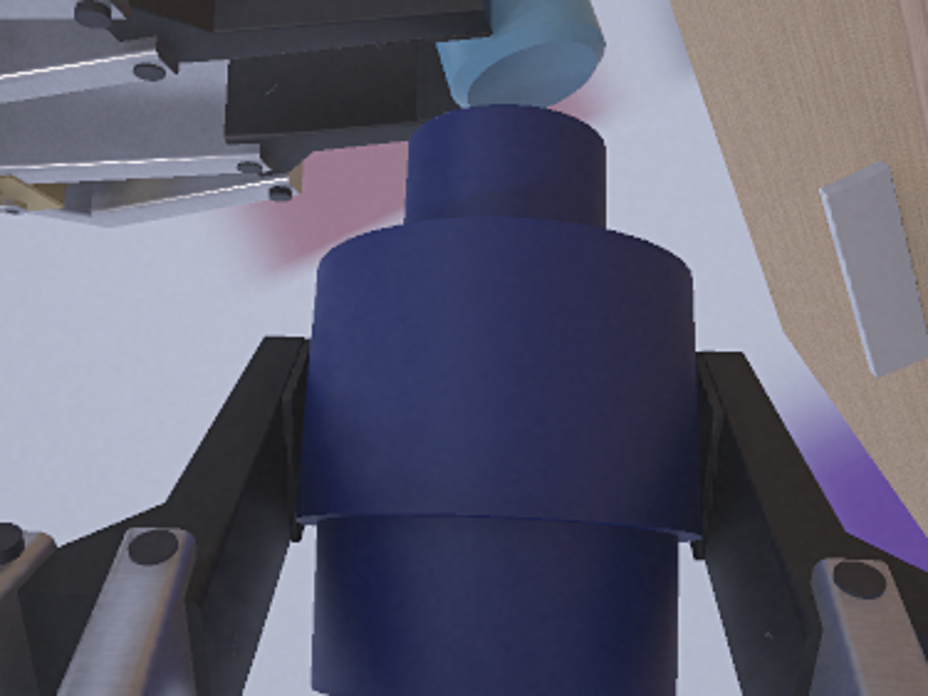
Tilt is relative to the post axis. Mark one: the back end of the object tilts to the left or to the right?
left
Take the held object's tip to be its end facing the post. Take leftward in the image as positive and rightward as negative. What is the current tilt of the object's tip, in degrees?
-17°
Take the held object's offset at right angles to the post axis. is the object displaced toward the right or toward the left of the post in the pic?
toward the left
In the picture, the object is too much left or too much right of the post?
Too much left
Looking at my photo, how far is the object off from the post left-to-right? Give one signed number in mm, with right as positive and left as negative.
-7 mm
